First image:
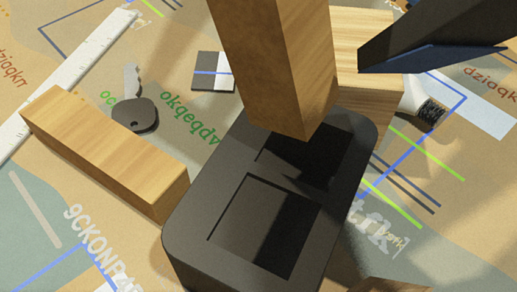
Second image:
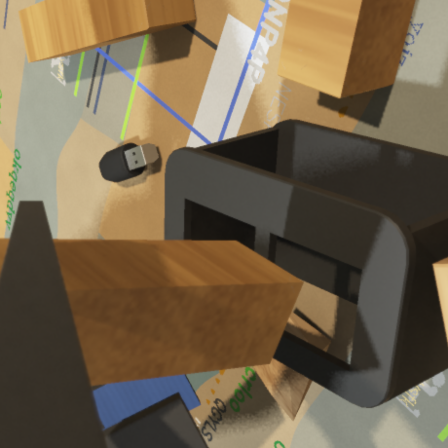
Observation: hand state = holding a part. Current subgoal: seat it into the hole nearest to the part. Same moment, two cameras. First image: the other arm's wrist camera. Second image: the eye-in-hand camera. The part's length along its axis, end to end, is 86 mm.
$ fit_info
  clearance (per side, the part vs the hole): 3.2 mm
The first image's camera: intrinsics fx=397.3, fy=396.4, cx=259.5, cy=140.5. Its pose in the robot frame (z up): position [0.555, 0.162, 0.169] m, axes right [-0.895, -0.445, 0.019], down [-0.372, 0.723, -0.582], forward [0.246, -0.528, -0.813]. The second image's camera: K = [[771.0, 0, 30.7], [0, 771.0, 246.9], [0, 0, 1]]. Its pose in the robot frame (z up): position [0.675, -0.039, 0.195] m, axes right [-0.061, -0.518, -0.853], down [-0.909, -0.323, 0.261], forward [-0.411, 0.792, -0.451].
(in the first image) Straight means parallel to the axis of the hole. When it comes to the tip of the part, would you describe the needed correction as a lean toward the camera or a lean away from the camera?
Away

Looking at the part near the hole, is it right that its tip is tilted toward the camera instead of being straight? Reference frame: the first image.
Yes

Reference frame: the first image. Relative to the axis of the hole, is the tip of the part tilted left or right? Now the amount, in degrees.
15.6° right

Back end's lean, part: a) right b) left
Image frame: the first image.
b

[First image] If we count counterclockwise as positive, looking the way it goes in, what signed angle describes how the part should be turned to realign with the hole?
6.8°

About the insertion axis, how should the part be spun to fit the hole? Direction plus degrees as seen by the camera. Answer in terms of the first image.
CCW 6.8°

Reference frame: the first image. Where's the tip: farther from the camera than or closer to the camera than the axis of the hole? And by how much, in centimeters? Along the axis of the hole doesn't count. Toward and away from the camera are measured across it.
0.06 cm farther
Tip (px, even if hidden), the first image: (295,111)
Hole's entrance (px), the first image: (305,147)
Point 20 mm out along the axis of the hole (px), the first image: (311,113)
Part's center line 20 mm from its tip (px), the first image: (283,63)
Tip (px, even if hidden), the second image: (254,300)
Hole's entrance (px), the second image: (308,300)
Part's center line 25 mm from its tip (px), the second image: (180,304)
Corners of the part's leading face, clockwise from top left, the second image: (238,243), (302,283), (270,360), (211,316)
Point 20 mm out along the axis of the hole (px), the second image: (252,323)
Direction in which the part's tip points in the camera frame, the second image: [0.83, 0.00, 0.55]
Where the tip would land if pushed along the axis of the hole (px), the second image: (307,279)
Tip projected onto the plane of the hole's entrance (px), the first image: (290,143)
